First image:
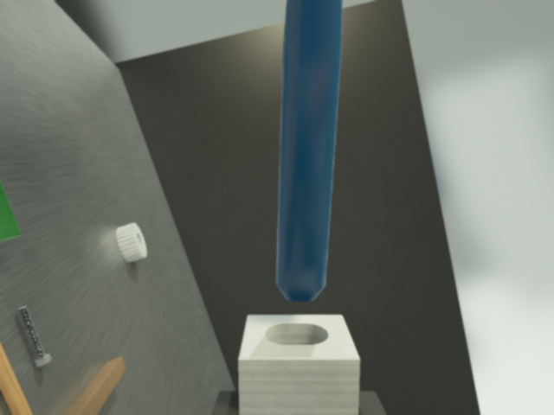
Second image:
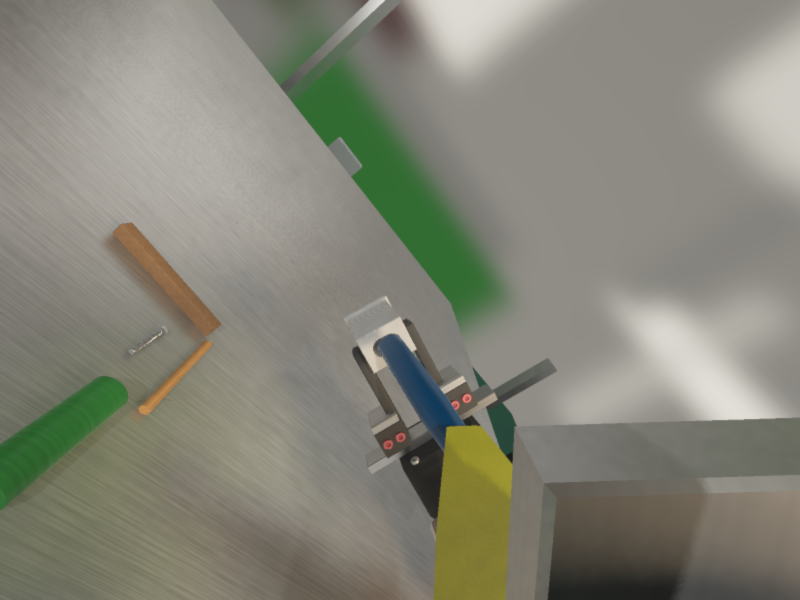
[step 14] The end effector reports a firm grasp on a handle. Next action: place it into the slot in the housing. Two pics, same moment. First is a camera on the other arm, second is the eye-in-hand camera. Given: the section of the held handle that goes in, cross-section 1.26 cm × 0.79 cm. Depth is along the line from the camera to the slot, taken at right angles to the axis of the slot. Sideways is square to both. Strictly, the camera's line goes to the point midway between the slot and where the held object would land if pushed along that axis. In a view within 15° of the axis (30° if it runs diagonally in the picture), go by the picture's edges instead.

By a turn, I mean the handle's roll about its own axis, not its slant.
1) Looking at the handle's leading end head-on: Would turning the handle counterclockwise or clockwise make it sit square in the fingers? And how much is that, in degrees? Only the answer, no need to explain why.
Counterclockwise, 28.7 degrees
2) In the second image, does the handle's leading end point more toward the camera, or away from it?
Away
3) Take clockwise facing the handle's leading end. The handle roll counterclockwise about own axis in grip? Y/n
No
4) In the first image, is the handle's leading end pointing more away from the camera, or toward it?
Away
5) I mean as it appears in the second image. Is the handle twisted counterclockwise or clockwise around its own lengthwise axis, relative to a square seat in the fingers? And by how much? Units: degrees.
Counterclockwise, 28.7 degrees
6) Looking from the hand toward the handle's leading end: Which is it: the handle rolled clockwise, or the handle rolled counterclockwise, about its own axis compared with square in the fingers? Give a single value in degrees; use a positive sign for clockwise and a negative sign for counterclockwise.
-28.7
